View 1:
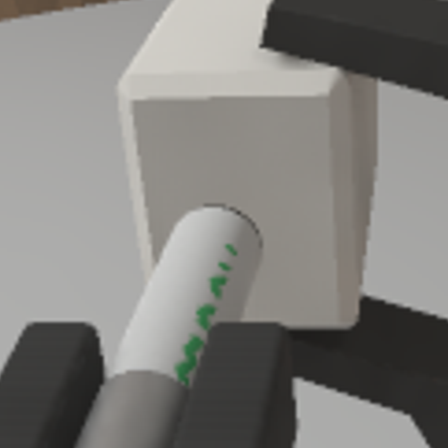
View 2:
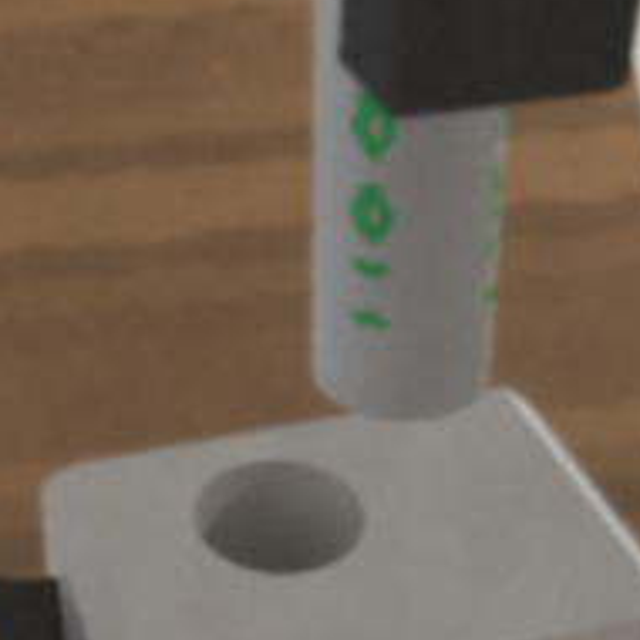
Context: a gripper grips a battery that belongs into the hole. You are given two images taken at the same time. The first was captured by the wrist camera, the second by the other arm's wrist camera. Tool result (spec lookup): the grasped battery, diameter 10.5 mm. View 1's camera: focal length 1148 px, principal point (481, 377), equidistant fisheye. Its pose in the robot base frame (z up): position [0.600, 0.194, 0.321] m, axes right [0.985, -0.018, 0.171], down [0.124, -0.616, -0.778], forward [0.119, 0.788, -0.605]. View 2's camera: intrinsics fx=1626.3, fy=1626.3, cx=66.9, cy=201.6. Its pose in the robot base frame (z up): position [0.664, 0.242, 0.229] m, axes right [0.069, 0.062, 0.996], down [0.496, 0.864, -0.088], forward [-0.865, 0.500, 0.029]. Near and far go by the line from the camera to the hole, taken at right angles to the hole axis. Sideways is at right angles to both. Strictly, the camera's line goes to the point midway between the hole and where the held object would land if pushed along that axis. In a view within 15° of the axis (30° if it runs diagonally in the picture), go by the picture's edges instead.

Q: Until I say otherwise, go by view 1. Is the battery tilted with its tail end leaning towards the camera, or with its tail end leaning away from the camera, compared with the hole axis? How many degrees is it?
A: Away, 1 deg

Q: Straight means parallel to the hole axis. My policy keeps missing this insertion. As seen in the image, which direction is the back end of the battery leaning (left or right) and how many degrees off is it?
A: Left, 2 degrees

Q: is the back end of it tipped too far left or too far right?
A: left

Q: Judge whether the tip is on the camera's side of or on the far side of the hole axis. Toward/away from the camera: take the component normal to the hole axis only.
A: Camera's side

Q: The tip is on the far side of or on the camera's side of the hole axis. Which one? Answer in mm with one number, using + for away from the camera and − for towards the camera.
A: -7.3
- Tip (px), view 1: (217, 246)
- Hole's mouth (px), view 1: (218, 244)
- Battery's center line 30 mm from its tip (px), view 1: (150, 416)
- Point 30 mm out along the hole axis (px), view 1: (170, 395)
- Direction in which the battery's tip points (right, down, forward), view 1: [0.02, -0.61, 0.79]
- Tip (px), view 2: (399, 376)
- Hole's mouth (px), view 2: (278, 514)
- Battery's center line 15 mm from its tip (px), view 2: (407, 157)
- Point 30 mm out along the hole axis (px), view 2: (284, 106)
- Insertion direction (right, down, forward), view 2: [0.05, 0.86, 0.50]
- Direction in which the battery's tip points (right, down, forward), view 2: [0.07, 0.88, 0.46]
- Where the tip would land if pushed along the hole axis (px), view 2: (391, 521)
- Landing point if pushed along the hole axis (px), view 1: (233, 196)

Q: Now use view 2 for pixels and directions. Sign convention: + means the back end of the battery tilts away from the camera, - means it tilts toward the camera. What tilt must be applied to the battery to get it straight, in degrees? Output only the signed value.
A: -2

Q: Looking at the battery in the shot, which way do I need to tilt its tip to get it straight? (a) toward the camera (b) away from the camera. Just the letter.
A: b
